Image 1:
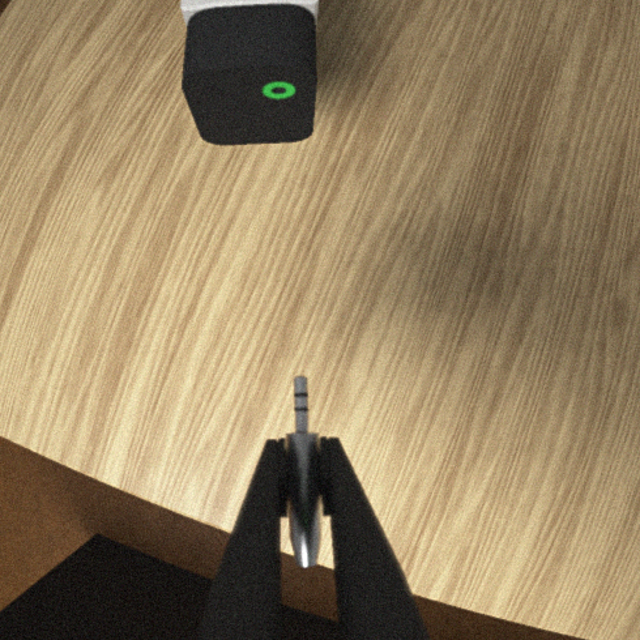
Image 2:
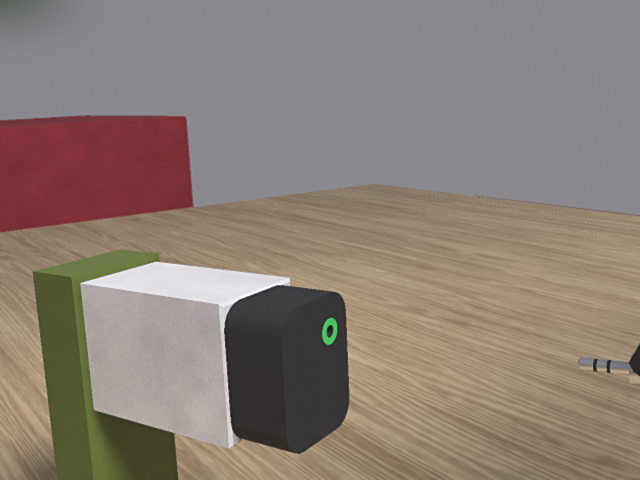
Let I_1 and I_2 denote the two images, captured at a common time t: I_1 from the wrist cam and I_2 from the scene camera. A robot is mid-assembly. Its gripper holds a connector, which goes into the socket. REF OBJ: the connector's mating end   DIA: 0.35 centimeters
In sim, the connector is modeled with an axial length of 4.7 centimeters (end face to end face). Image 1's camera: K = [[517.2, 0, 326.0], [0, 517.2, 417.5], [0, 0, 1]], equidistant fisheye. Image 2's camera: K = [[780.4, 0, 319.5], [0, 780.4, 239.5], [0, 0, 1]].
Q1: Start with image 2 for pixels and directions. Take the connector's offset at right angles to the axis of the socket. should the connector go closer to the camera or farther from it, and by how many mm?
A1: closer to the camera, 3.9 mm
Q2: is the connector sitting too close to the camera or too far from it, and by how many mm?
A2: too far from the camera, 3.9 mm
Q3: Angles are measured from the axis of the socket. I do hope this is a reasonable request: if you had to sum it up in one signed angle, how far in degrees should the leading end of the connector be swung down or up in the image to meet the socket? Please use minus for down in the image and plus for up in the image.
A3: +3°
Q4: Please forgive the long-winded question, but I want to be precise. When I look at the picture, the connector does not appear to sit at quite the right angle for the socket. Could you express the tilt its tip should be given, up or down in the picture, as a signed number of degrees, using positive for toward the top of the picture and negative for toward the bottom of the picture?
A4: +3°
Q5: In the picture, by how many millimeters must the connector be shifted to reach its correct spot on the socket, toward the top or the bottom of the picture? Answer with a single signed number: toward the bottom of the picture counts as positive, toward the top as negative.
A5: +2.1 mm
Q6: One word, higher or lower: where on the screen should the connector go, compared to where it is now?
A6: lower
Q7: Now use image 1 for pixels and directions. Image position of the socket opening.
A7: (278, 90)
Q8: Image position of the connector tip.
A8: (300, 375)
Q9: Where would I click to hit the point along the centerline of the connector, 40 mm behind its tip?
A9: (305, 536)
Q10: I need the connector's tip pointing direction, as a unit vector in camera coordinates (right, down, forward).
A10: [-0.03, -1.00, -0.02]
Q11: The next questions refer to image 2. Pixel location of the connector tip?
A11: (579, 363)
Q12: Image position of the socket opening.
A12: (329, 331)
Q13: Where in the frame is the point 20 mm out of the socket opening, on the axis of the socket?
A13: (383, 339)
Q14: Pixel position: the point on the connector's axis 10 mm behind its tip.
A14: (616, 367)
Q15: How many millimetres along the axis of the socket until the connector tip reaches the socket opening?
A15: 79.1 mm
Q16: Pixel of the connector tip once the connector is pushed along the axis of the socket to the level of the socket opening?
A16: (337, 325)
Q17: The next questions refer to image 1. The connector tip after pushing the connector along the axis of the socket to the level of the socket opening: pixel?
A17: (295, 88)
